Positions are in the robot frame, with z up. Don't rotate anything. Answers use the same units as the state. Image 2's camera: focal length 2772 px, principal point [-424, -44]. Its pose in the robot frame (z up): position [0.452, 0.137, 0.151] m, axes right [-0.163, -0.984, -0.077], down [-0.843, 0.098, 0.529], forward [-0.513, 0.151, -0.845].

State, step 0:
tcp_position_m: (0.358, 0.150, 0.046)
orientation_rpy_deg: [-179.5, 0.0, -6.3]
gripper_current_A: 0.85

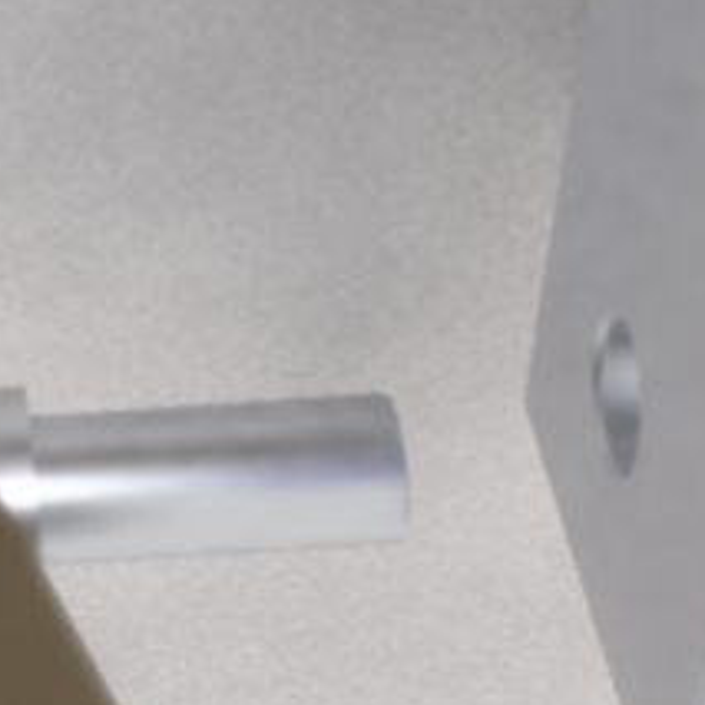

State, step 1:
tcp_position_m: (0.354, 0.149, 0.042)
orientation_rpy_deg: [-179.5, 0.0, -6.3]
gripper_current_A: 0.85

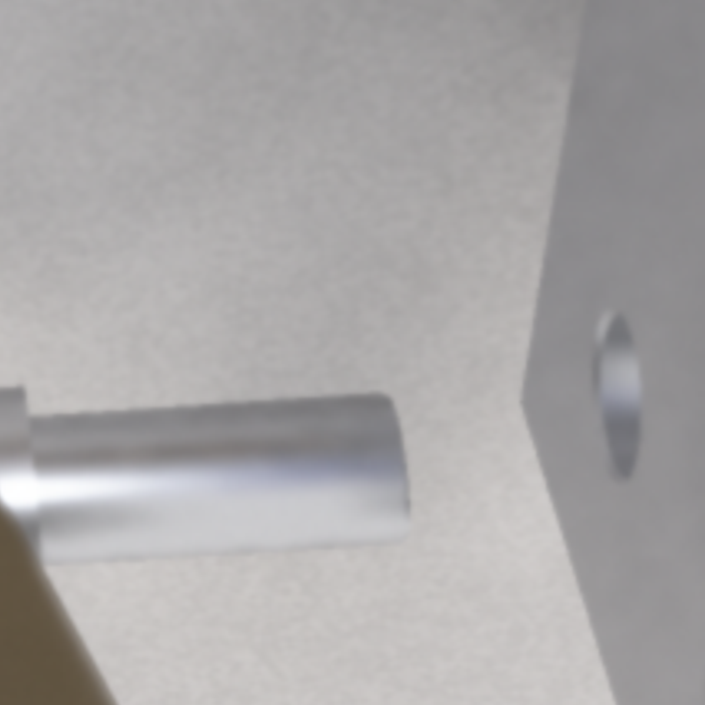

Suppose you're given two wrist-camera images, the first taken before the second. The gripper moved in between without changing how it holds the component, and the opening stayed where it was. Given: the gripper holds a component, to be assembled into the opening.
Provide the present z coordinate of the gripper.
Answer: 0.042 m
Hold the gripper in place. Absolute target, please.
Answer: (0.354, 0.149, 0.042)
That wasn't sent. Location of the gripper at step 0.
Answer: (0.358, 0.150, 0.046)
